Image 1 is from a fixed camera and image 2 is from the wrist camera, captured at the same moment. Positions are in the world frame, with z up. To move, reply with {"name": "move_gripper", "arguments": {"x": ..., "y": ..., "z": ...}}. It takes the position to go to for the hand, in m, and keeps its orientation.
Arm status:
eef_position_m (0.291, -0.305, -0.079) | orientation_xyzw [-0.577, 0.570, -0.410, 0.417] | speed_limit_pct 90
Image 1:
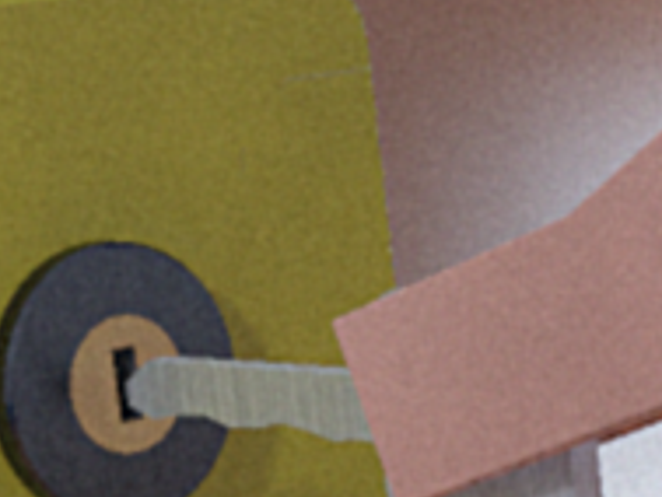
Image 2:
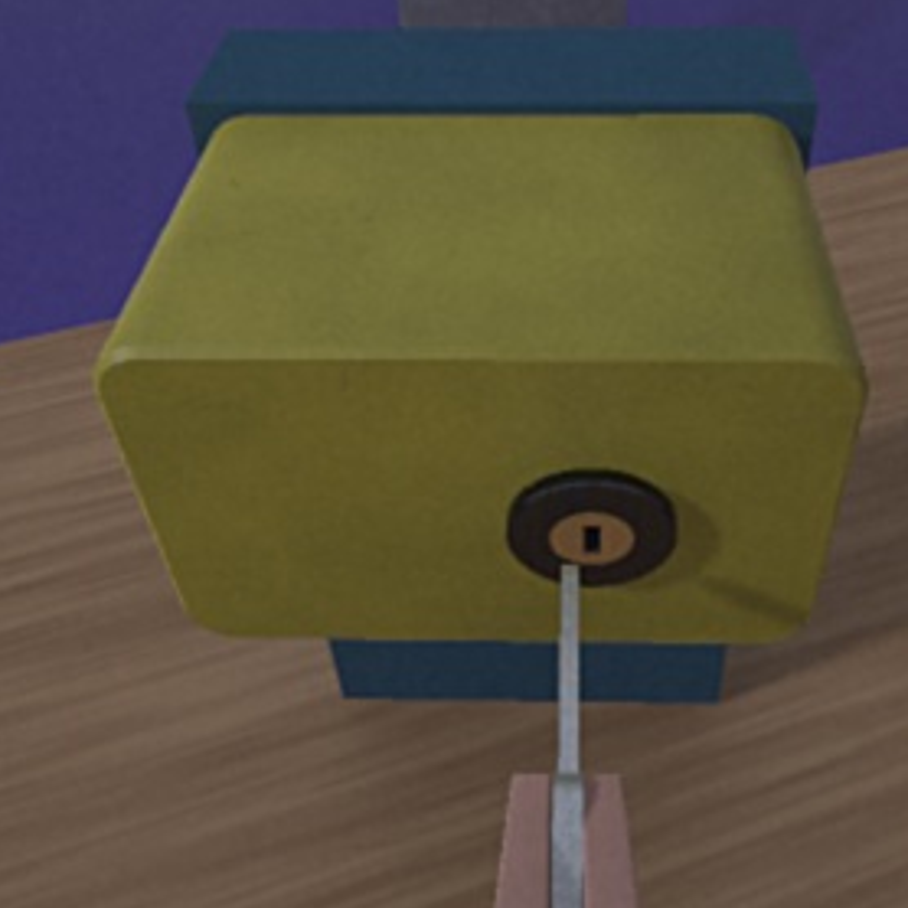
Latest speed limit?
90%
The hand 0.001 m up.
{"name": "move_gripper", "arguments": {"x": 0.291, "y": -0.305, "z": -0.078}}
